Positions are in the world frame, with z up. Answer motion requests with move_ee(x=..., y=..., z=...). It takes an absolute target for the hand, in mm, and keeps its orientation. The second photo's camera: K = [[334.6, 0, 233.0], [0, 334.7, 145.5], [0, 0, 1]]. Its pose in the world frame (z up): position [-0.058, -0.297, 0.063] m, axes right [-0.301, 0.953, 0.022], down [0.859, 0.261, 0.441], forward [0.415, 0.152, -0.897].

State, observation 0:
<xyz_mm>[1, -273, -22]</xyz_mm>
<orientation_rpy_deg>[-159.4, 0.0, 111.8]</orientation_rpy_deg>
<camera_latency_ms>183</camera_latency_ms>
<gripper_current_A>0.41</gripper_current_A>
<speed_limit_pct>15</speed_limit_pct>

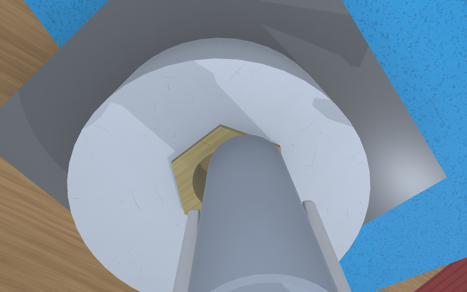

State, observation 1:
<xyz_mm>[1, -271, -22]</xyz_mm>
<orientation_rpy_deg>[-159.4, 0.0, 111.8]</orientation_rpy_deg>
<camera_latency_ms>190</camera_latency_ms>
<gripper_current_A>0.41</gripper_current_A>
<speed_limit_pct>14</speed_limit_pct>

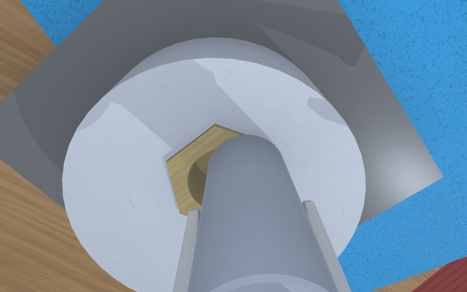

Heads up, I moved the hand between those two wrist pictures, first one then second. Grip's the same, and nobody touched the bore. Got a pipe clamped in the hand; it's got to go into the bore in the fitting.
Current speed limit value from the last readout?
14%
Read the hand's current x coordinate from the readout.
1
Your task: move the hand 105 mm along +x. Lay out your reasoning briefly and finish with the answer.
Now at [1, -271, -22]
Move by [105, 0, 0]
x: 1 + 105 = 106
y: -271 + 0 = -271
z: -22 + 0 = -22
So: move_ee(x=106, y=-271, z=-22)
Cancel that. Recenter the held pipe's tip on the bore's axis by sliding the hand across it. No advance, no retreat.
move_ee(x=10, y=-277, z=-22)
